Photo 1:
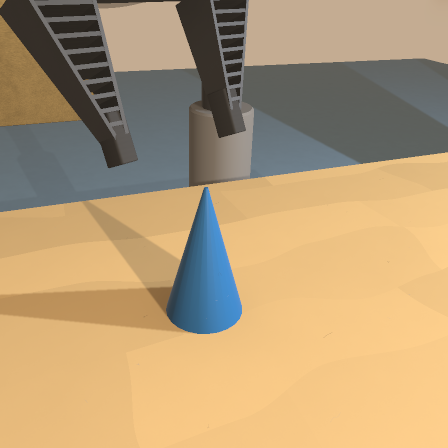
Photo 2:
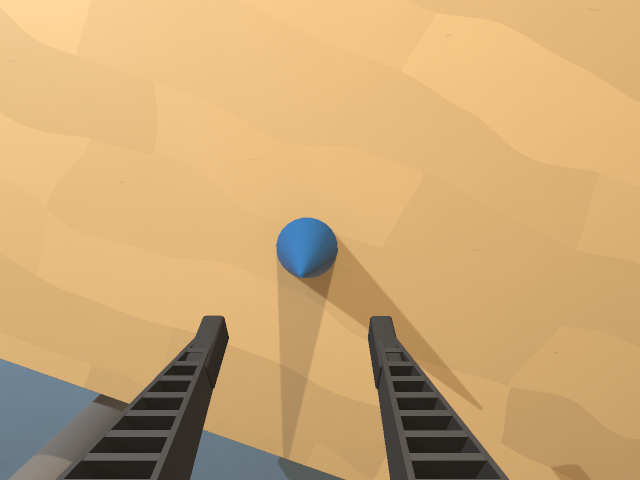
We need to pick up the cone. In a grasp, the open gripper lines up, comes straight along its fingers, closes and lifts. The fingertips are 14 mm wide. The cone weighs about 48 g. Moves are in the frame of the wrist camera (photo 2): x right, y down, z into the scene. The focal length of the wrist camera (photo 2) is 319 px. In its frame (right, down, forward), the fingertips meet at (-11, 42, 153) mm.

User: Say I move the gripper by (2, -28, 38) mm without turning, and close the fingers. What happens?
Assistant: It's held firmly, and lifts cleanly.
